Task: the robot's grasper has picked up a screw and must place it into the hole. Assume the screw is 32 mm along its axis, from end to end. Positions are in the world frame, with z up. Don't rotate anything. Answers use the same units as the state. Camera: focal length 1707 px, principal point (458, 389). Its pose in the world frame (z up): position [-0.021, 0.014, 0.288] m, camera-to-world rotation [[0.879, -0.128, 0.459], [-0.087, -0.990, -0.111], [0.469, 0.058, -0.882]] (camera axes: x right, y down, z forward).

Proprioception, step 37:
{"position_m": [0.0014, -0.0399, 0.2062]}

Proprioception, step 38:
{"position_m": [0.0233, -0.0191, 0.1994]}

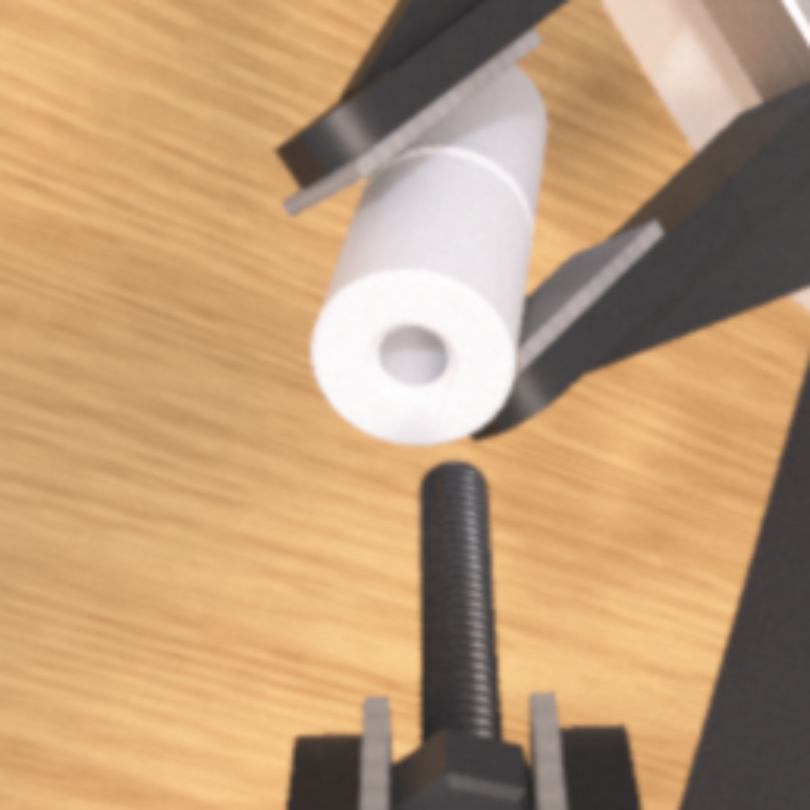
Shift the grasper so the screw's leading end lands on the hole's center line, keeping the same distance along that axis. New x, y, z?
[0.0193, -0.0154, 0.1986]

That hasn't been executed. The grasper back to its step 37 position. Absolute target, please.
[0.0014, -0.0399, 0.2062]
